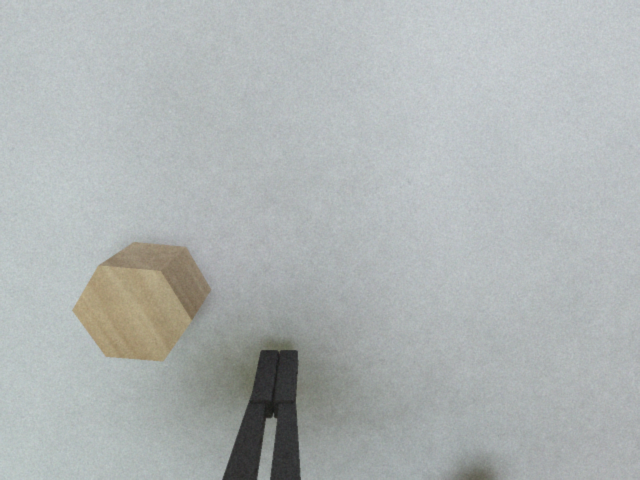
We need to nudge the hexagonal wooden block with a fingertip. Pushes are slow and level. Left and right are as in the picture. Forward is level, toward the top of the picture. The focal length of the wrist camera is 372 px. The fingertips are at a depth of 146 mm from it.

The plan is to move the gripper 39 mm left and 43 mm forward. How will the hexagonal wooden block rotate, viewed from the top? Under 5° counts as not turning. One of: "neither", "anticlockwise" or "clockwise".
anticlockwise

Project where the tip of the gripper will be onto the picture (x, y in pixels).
[165, 255]
